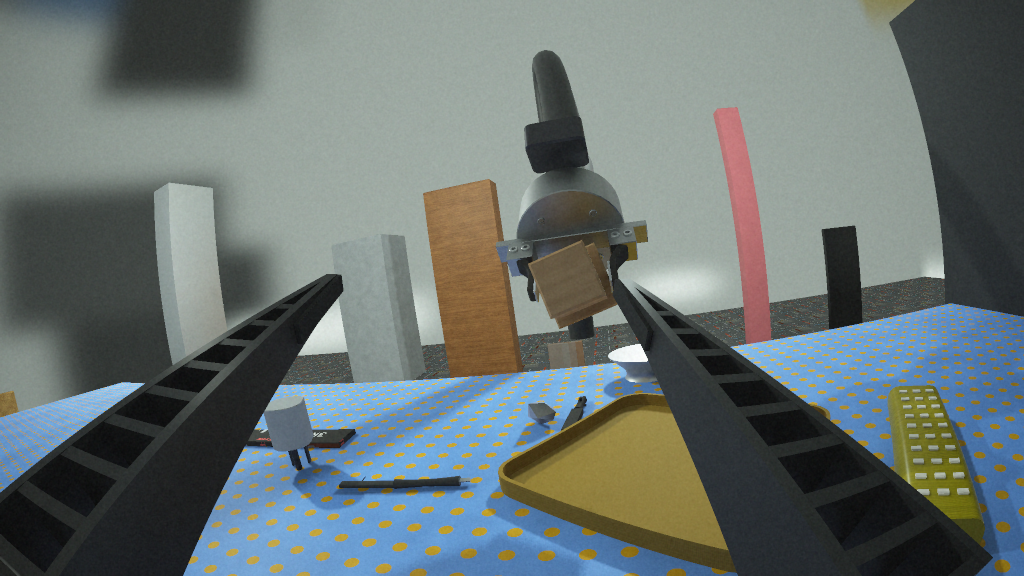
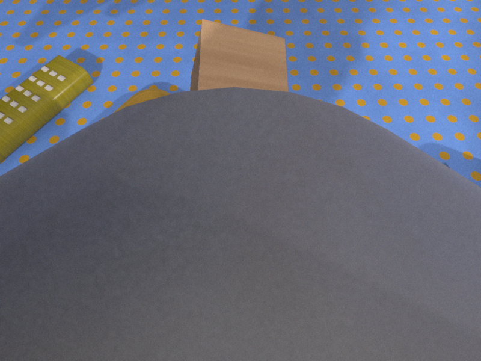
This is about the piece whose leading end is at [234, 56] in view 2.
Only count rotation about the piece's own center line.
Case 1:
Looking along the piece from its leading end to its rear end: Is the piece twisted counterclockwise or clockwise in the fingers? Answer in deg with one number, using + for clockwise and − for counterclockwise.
-15.8
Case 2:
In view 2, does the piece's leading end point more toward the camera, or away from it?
away
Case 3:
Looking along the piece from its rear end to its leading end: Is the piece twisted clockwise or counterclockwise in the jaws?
clockwise
